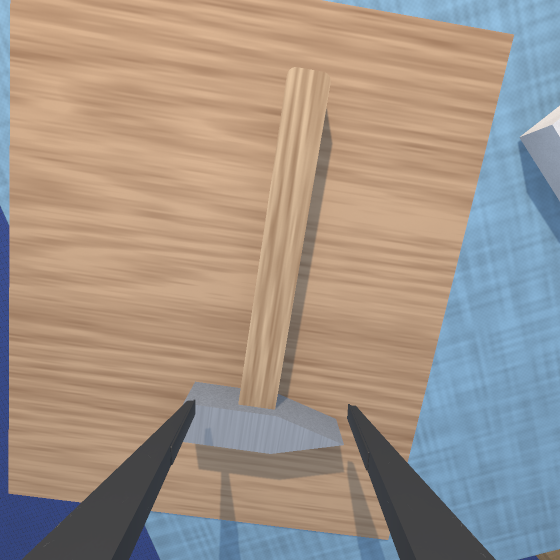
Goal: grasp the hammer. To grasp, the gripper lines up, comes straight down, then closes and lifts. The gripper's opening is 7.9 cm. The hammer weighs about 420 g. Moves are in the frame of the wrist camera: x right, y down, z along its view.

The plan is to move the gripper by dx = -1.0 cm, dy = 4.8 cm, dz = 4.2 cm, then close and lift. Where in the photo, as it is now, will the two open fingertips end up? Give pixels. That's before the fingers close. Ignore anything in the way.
[198, 452] and [317, 455]

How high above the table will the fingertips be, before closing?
0.9 cm

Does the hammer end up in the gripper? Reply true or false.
false

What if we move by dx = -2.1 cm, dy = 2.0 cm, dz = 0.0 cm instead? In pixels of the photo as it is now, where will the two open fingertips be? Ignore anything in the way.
[155, 444] and [307, 448]

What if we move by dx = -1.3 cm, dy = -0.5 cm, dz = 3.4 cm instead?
[190, 376] and [315, 380]
